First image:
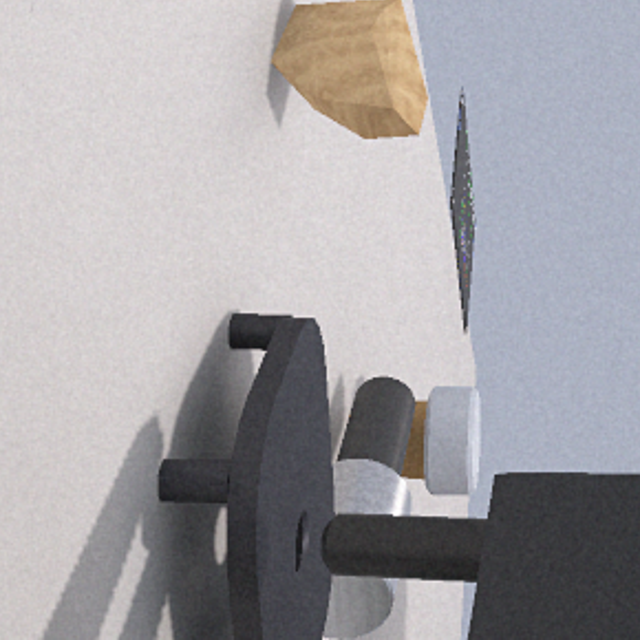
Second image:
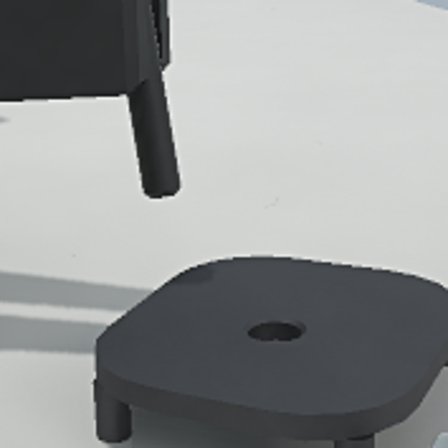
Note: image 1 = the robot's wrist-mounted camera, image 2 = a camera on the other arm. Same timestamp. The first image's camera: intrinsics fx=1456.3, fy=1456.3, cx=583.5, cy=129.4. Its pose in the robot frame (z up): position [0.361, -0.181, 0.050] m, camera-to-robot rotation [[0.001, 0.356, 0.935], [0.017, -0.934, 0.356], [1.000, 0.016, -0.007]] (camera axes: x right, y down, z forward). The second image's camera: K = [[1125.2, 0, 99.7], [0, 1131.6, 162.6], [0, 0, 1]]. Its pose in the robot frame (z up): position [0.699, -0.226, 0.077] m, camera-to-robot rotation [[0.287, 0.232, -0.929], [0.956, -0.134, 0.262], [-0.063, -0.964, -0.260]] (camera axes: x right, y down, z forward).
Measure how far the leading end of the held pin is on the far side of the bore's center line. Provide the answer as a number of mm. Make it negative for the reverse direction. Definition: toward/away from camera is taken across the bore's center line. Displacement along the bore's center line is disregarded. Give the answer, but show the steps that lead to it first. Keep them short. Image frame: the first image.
The first image: leading end at (328, 543), bore at (302, 544)
The second image: leading end at (163, 196), bore at (275, 328)
Let g be the gap along the axis, d the offset away from the first image's camera, and s the offset downward in the first image
s ≈ -0.1 mm
In the first image it looks 2.9 mm out along the axis: 0.98 g + 0.19 d = 2.9
In the second image it looks 22.2 mm out along the axis: 0.92 g - 0.35 d - 0.2 s = 22.2
Solving: g = 10.1 mm, d = -36.8 mm
Answer: -36.8

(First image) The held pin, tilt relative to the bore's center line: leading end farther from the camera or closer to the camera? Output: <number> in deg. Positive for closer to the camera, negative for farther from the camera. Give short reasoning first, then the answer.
If it were straight, the held pin would be seen about 80° from end-on
It's seen about 67° from end-on
Its rear end leans 80 - 67 = 13° closer to the camera, so its leading end points farther from the camera
Answer: -13
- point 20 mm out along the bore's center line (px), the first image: (451, 546)
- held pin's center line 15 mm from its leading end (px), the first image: (459, 549)
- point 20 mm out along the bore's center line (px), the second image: (271, 193)
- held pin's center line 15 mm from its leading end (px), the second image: (148, 108)
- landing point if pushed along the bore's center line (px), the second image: (166, 251)
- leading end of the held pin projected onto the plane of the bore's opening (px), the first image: (237, 541)

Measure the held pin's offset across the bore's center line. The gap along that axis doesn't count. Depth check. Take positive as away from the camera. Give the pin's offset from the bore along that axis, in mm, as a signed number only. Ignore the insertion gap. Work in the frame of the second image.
+33.5

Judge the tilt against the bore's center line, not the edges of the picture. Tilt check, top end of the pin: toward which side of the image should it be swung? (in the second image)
Right

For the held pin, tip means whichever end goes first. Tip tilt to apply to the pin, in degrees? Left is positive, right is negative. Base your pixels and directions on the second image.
+7°
